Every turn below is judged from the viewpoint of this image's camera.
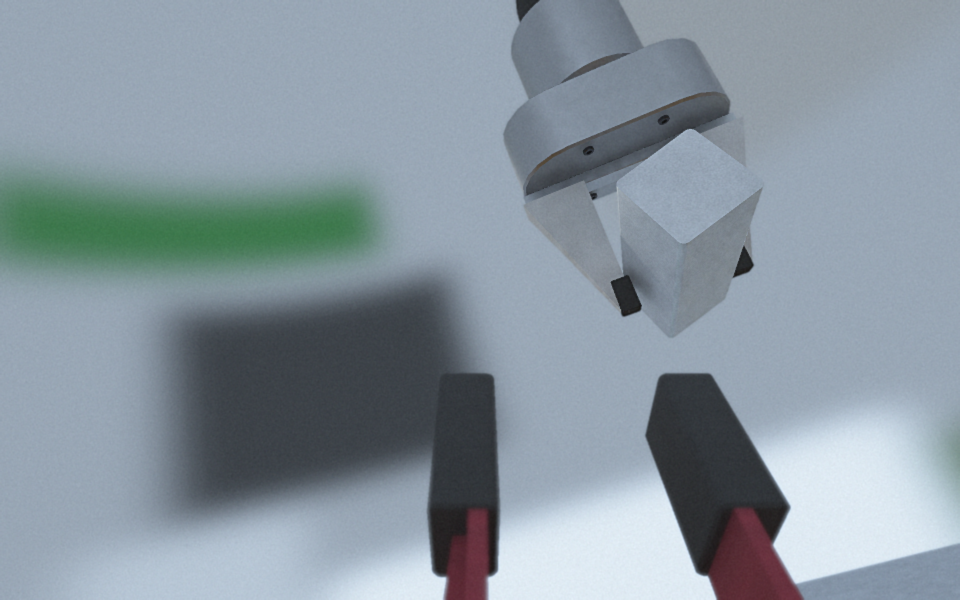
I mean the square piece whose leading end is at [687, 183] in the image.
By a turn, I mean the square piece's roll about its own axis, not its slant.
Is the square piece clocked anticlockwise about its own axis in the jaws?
Yes

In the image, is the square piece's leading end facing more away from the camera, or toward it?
Toward

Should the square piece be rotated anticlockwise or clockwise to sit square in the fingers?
Clockwise
